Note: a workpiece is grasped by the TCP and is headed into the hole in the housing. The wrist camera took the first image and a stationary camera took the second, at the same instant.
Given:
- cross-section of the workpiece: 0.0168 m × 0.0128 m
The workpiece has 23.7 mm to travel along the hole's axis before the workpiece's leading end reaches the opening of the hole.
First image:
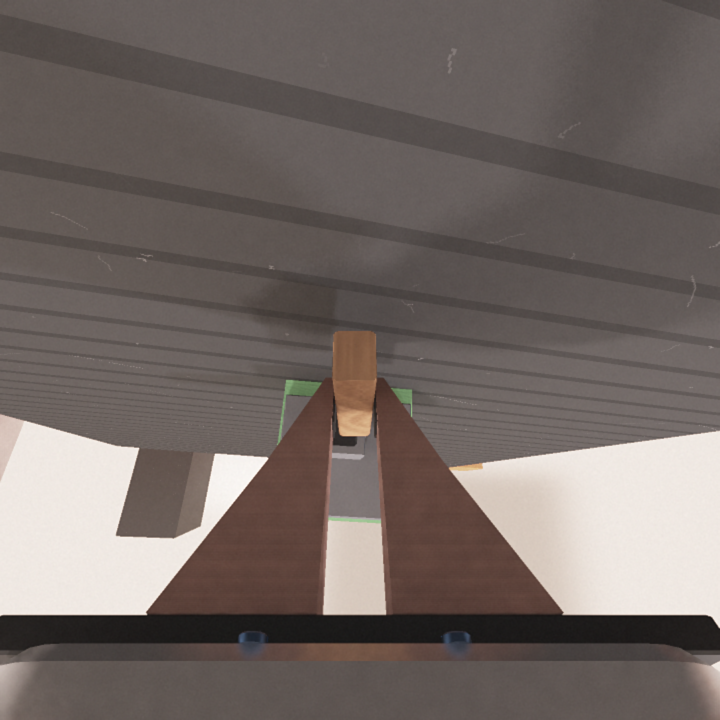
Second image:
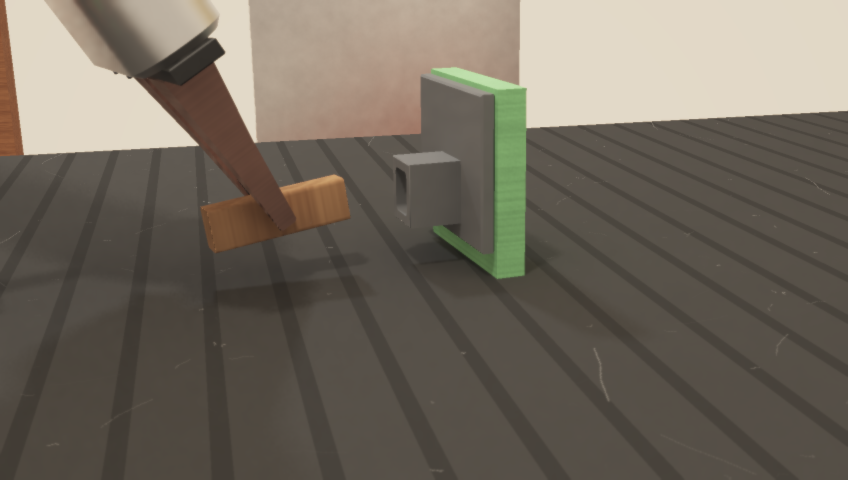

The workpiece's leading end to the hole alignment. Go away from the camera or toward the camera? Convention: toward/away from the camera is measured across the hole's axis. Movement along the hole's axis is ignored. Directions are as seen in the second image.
toward
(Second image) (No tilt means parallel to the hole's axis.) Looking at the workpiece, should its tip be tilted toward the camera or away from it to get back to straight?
toward
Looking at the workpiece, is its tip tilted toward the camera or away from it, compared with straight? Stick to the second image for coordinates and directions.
away
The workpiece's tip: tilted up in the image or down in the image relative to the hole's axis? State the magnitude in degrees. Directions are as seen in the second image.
up, 8°
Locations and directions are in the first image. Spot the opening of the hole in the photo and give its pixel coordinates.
(343, 427)
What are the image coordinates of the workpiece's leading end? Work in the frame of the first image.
(354, 416)
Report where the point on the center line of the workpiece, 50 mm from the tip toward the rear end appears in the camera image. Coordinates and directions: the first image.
(354, 362)
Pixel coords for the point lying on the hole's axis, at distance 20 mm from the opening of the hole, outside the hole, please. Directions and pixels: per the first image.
(346, 419)
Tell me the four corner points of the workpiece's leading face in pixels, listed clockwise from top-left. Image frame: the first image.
(340, 398), (369, 398), (370, 435), (339, 435)
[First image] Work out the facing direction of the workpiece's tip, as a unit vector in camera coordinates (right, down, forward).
[0.00, 0.48, 0.88]
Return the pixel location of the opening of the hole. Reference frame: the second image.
(401, 191)
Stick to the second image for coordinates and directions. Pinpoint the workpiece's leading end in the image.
(342, 196)
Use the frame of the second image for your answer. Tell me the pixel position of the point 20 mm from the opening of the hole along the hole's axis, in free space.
(353, 195)
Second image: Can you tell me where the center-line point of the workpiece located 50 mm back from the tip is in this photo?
(219, 226)
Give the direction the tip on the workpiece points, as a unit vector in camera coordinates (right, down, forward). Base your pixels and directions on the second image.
[0.90, -0.25, 0.35]
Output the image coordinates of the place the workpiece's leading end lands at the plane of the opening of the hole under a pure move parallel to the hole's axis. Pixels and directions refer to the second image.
(398, 191)
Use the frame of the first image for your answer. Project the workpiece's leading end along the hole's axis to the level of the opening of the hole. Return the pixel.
(350, 426)
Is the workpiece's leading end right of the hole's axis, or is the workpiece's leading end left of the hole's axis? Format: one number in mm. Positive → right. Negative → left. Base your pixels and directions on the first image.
3
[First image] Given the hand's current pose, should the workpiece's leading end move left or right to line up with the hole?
left
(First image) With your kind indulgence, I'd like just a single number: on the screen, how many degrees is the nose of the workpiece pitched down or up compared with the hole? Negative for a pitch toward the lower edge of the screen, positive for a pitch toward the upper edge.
-8°
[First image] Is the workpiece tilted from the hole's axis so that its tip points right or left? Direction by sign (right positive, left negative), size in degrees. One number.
5
